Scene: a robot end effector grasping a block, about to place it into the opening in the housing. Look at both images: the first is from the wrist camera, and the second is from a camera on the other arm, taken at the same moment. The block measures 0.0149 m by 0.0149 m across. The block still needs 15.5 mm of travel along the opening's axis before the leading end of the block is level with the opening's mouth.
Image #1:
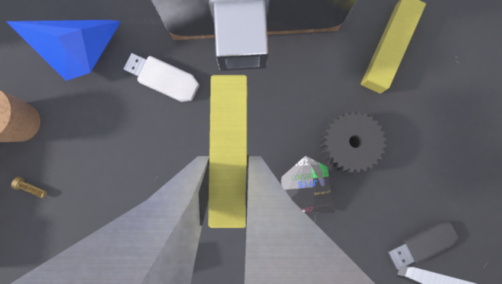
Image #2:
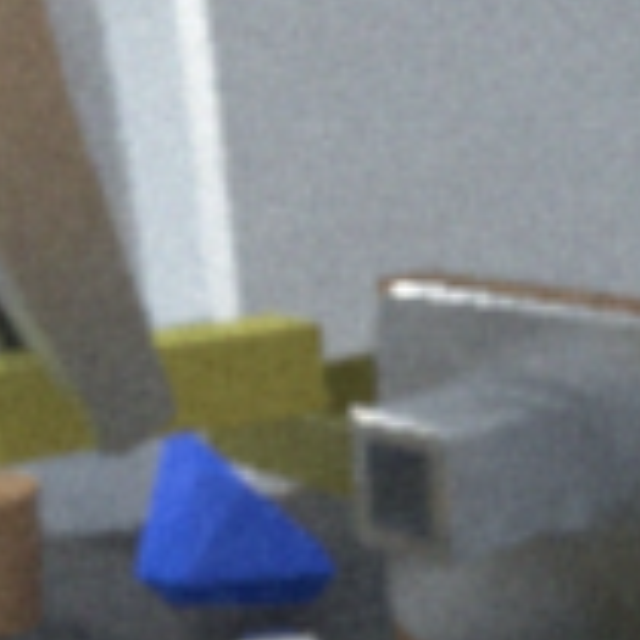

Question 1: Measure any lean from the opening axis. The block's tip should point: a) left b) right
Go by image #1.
a
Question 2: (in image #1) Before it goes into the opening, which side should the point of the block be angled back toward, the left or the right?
It should be angled back toward the left.
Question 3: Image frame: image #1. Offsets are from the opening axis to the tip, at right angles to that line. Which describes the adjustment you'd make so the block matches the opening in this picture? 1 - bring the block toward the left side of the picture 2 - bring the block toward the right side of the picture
2
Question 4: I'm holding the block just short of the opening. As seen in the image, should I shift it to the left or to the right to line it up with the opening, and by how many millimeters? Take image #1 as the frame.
To the right, 6.5 mm
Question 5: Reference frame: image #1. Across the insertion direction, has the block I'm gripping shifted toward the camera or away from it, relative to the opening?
It has shifted toward the camera.
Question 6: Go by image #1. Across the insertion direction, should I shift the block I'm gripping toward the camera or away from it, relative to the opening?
I should shift it away from the camera.
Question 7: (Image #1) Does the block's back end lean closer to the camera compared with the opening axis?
Yes
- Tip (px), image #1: (229, 80)
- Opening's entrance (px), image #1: (242, 62)
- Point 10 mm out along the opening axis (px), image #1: (243, 82)
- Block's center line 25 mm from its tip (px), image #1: (229, 136)
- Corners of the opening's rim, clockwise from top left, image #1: (224, 58), (259, 56), (259, 66), (226, 68)
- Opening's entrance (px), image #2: (398, 489)
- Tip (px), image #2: (300, 360)
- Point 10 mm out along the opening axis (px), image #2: (356, 502)
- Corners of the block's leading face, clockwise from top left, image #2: (277, 318), (321, 326), (324, 403), (281, 392)
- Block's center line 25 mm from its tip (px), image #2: (178, 379)
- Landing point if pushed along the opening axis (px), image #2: (367, 344)
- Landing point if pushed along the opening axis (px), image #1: (227, 45)
